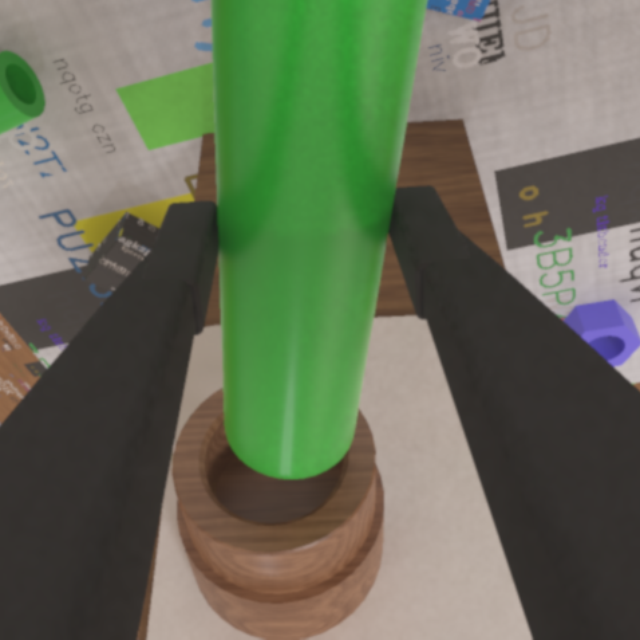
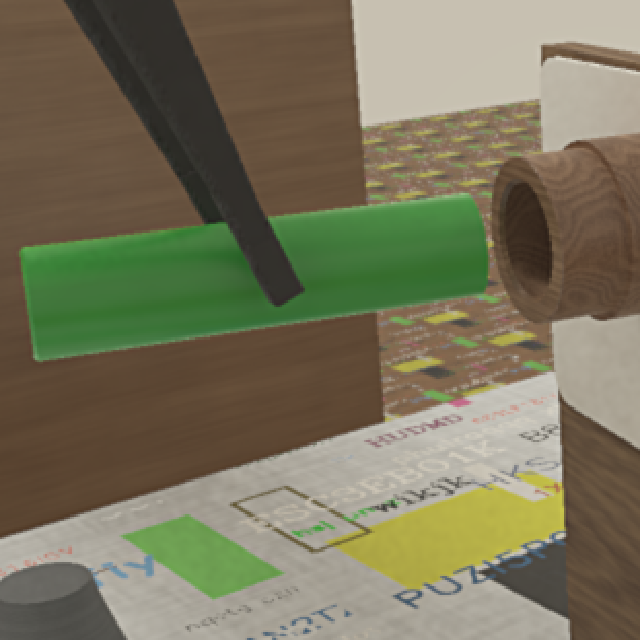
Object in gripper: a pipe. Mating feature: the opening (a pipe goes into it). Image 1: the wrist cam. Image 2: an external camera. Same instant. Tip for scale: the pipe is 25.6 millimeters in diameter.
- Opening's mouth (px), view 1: [273, 453]
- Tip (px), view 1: [289, 419]
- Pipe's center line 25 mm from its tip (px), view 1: [295, 337]
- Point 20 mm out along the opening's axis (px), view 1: [265, 397]
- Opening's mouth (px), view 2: [524, 241]
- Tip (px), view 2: [472, 244]
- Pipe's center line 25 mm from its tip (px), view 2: [373, 258]
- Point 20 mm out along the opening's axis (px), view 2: [449, 252]
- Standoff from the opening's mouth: 12.2 mm
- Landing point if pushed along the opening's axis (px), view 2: [517, 237]
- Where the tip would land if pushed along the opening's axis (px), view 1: [293, 453]

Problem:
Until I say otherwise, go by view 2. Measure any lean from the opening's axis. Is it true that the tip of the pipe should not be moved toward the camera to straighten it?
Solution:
Yes

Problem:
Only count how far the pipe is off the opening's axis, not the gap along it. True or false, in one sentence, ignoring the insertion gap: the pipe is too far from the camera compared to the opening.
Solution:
True, it is too far from the camera.

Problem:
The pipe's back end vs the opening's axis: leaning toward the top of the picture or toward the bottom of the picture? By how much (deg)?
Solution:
Up, 1°

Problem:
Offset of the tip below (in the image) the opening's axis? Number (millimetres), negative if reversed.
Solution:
-1.1

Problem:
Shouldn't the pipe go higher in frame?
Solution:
No
